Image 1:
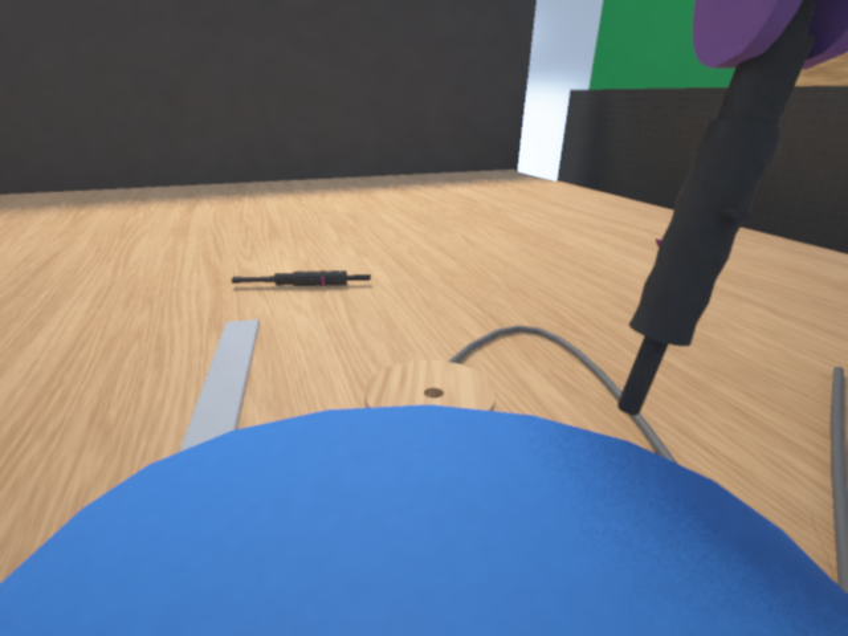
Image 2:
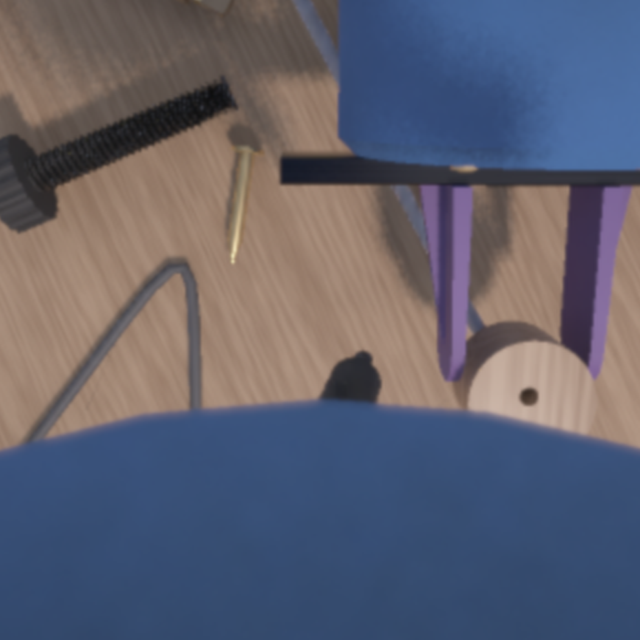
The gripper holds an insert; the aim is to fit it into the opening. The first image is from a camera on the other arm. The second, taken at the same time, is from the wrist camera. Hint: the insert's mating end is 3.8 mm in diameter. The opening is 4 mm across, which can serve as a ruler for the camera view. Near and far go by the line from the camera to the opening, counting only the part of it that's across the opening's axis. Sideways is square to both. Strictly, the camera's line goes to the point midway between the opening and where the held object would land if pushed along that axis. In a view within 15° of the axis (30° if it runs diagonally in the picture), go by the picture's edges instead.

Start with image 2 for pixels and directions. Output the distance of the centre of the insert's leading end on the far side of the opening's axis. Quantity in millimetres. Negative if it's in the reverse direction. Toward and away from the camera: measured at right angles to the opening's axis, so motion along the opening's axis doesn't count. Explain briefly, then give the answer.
Image 2: tip at (363, 358), opening at (529, 396)
Image 1: tip at (627, 410), opening at (433, 392)
Let g be the gap along the axis, d the offset away from image 2's camera, and s the offset to the right in image 2
s ≈ -24.9 mm
In image 2 it looks -25.0 mm out along the axis: 0.43 g + 0.89 d + 0.17 s = -25.0
In image 1 it looks -2.0 mm out along the axis: 0.86 g + 0.43 d - 0.26 s = -2.0
Solving: g = 2.4 mm, d = -24.5 mm
So: -24.5

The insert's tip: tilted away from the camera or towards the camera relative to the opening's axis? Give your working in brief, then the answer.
Tip at (363, 358)
20 mm back along its center line: (351, 392)
If it were straight, that would be at (371, 392)
The difference has a component of 9.7 px towards the camera
At about 5.65 px/mm, that's 9.7 / 5.65 = 1.7 mm
Its rear end leans asin(1.7 / 20) = 5° that way, so its tip points away from the camera
So: Away
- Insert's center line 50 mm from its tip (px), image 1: (756, 97)
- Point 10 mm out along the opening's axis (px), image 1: (435, 346)
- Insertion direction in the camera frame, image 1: [-0.01, 0.94, 0.35]
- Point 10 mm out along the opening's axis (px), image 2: (544, 414)
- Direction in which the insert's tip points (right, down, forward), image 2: [0.18, -0.13, 0.98]
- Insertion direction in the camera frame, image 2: [0.01, -0.13, 0.99]
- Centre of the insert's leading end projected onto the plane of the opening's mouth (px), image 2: (362, 355)
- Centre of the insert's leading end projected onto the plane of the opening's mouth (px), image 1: (625, 422)
